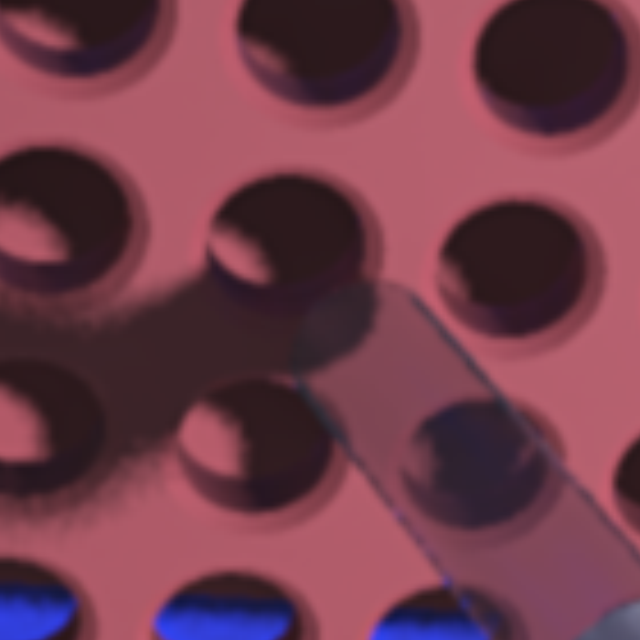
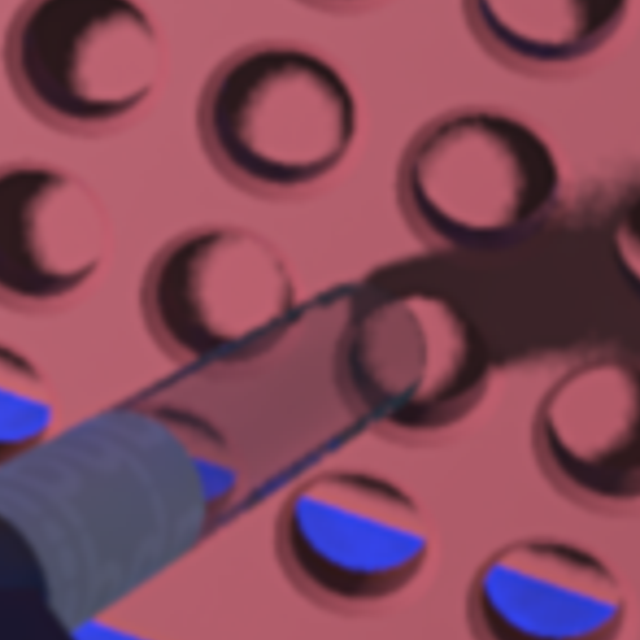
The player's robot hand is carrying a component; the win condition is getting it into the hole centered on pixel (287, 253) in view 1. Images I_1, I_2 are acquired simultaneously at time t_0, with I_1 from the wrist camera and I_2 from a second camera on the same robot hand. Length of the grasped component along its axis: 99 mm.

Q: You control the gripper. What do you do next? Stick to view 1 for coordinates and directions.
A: Swing the component's rear end 16° to the left and 7° toward the viewer, pivoting on its leading end. Move the component 4.2 mm to the left and 5.3 mm toward the viewer. Then guide it straight in.
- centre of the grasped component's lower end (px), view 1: [358, 342]
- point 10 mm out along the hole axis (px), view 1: [297, 304]
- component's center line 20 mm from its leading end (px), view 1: [459, 465]
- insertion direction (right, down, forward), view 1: [-0.28, -0.46, 0.84]
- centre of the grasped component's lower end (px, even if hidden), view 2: [365, 346]
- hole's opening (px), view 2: [418, 370]
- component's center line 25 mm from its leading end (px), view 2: [255, 413]
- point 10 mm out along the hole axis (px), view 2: [410, 411]
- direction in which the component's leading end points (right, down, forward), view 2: [0.53, -0.14, 0.83]
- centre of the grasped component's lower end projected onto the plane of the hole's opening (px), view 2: [372, 315]
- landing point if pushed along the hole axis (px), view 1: [349, 300]
